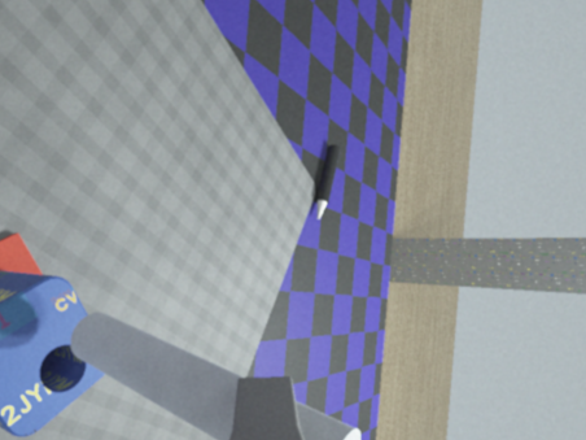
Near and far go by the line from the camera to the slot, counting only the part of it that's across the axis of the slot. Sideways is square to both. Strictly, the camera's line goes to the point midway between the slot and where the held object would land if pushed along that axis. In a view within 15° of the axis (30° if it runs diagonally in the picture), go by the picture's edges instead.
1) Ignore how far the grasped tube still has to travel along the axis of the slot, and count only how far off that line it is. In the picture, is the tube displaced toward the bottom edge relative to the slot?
No
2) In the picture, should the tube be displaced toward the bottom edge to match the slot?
Yes
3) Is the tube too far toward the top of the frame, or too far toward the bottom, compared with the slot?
Too far toward the top
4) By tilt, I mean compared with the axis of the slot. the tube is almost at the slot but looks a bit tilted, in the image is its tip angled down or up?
its tip is angled up.
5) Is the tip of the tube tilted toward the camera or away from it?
toward
